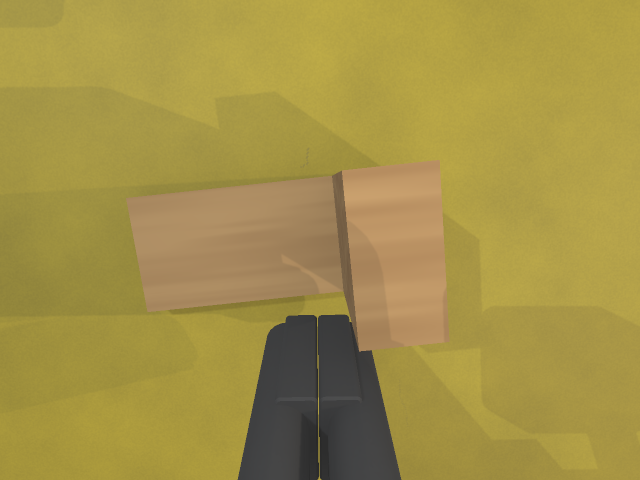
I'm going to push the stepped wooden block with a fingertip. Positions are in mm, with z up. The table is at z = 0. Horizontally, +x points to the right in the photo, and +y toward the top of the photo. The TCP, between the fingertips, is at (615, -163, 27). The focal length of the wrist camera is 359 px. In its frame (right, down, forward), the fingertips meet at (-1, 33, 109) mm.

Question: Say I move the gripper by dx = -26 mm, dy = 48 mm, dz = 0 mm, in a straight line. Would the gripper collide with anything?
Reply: Yes

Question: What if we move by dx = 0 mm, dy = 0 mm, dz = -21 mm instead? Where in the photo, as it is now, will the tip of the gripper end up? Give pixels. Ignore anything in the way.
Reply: (317, 323)

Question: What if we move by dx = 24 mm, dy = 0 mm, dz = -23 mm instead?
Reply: (381, 320)

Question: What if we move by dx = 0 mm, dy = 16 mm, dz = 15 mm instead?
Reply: (319, 318)

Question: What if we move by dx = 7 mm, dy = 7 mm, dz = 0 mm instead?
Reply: (340, 327)
